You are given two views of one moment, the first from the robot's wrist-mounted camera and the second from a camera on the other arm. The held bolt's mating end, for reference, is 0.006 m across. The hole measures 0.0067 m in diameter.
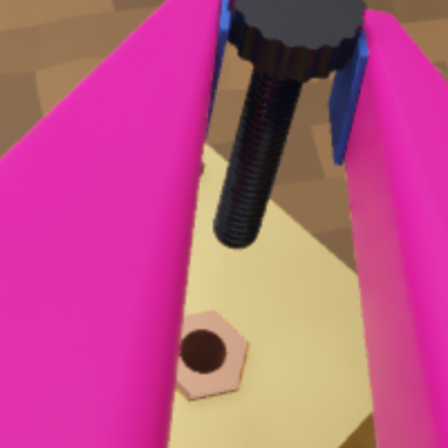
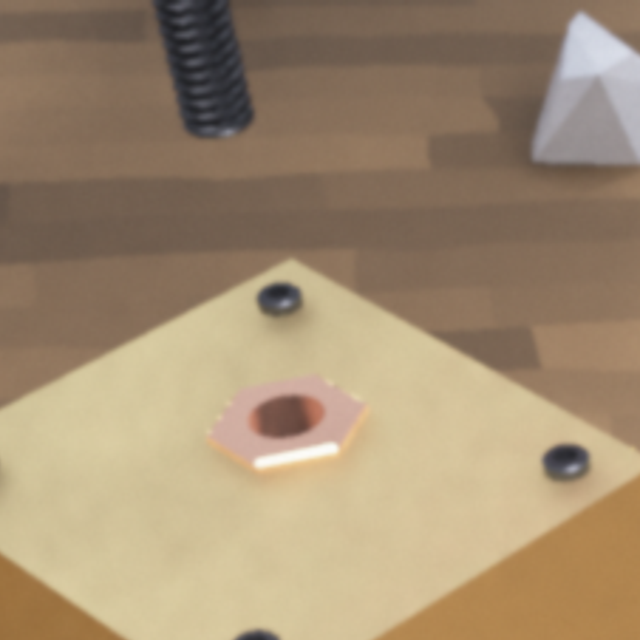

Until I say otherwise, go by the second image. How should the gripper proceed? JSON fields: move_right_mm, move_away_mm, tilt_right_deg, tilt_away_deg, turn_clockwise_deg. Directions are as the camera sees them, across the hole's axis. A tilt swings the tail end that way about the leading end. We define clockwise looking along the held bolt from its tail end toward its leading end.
{"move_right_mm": -0.3, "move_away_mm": -0.2, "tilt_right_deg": 0, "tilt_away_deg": 0, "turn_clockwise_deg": 0}
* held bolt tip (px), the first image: (235,230)
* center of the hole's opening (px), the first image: (203,351)
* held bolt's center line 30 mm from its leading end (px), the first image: (279,70)
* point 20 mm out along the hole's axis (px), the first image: (225,269)
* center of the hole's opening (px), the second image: (286,416)
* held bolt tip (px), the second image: (219,122)
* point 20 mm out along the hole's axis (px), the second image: (239,219)
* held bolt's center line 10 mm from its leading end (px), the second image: (192,10)
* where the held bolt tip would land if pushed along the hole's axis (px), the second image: (289,414)
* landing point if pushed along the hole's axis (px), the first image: (201,352)
